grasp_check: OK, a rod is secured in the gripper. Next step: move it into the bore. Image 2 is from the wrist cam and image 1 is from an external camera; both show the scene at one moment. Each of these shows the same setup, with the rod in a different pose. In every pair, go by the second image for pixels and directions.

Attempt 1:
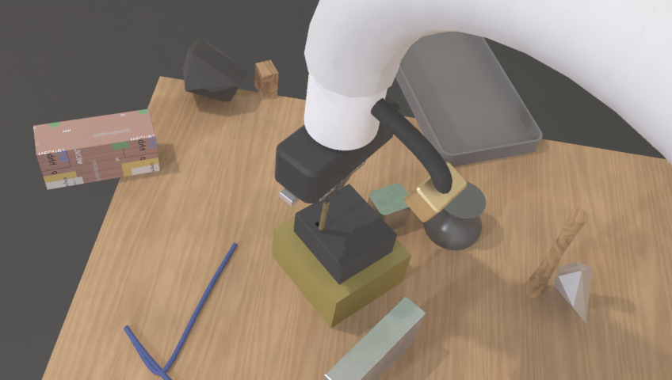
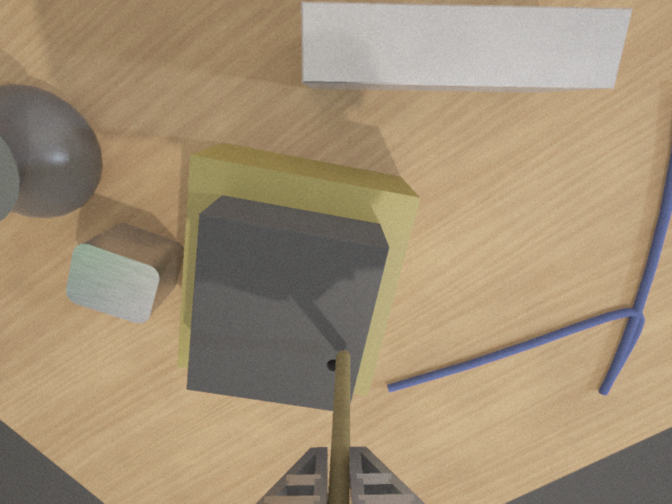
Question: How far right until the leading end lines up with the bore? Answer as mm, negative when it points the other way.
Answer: -3.6

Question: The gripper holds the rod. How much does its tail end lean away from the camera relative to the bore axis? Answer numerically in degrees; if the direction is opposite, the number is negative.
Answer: 0.2

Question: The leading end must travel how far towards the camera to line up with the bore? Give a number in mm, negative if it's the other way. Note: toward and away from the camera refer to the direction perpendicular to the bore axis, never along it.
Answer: -6.8

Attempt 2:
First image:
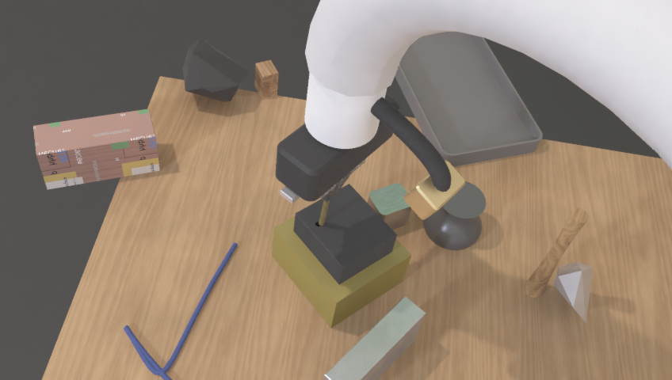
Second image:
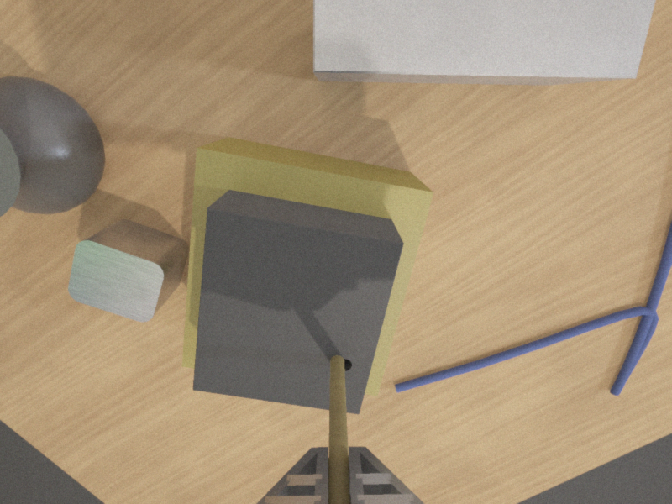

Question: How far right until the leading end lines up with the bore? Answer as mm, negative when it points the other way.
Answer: 2.6

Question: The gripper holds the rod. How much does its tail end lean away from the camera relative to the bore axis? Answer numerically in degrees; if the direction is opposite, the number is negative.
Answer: -2.6

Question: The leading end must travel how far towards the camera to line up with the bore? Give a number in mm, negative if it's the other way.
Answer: -1.8

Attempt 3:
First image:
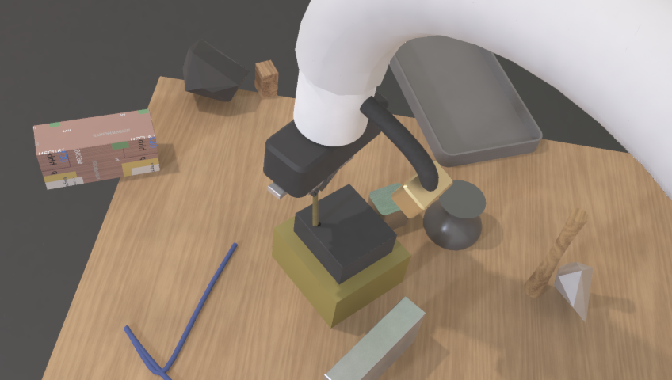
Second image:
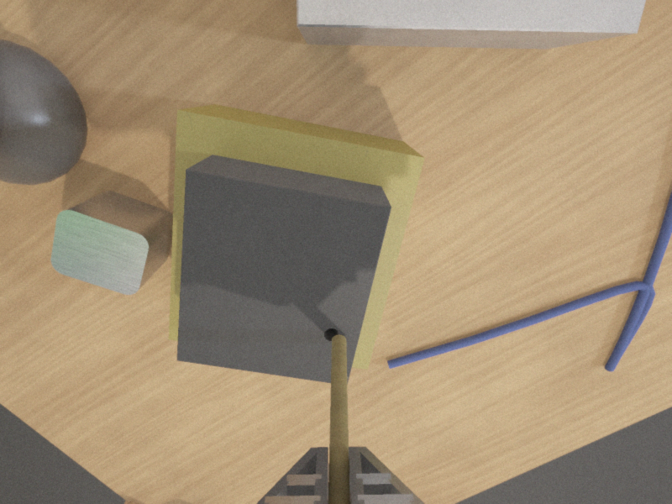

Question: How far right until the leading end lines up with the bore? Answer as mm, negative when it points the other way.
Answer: -2.6

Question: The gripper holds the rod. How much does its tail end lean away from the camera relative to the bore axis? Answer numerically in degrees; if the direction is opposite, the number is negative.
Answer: 7.2

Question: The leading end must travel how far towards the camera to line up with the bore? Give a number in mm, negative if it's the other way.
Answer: 1.4

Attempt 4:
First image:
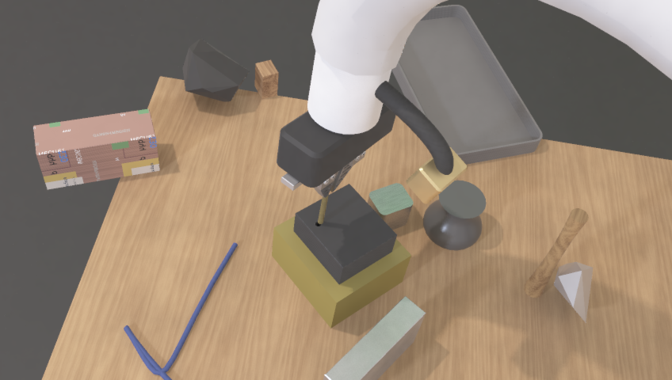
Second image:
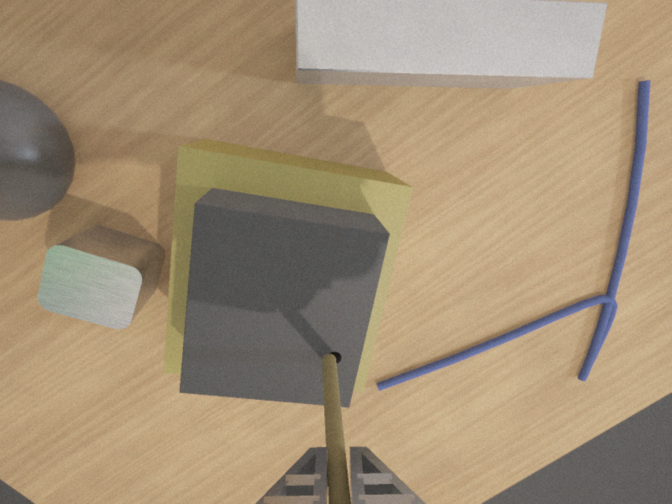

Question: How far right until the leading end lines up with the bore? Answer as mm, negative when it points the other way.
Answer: 2.1

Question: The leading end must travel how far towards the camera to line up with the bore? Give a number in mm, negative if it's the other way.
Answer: -1.0

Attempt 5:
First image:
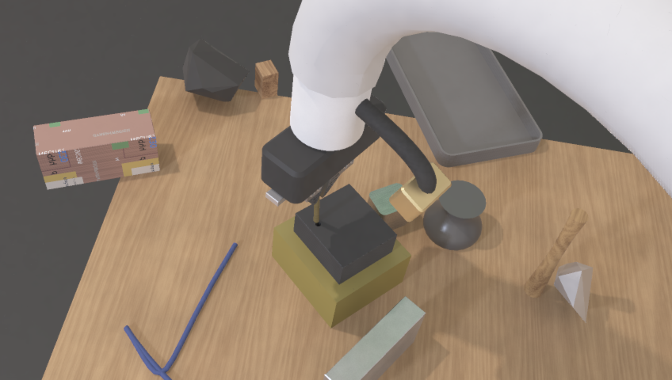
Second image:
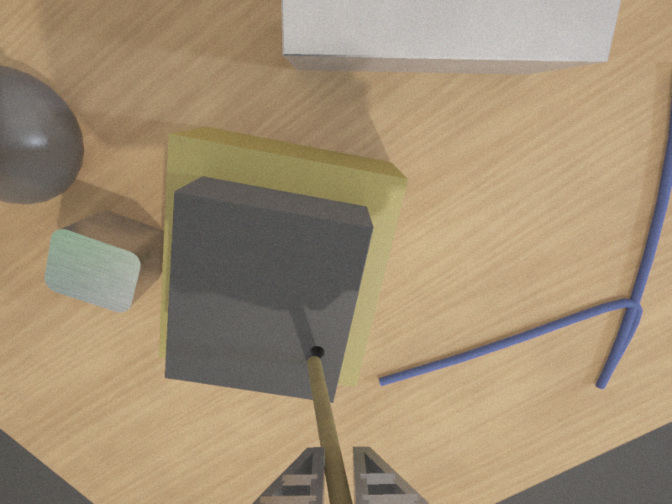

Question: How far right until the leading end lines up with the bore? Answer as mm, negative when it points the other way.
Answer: 0.9

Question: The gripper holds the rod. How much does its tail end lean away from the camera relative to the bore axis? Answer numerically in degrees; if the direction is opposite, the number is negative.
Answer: -2.9

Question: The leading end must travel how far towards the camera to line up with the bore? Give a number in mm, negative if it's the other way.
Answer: 3.5

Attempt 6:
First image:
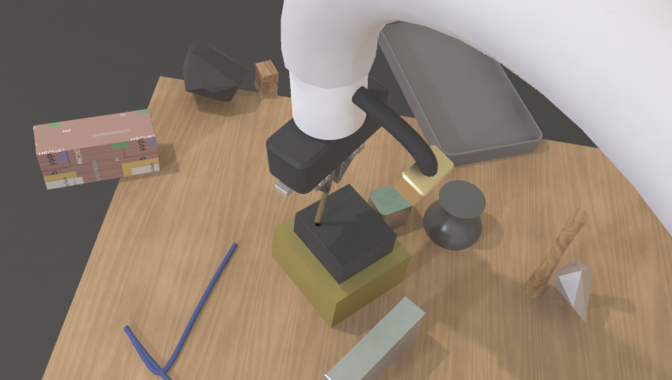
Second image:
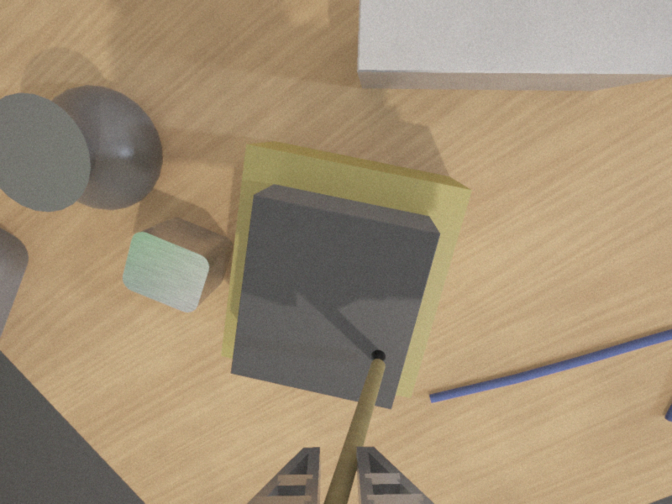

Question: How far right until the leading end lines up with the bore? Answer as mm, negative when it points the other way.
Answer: 0.1

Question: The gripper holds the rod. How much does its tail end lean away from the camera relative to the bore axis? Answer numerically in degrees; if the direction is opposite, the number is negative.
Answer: -0.1

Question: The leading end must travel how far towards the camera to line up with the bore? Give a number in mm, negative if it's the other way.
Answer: 1.3
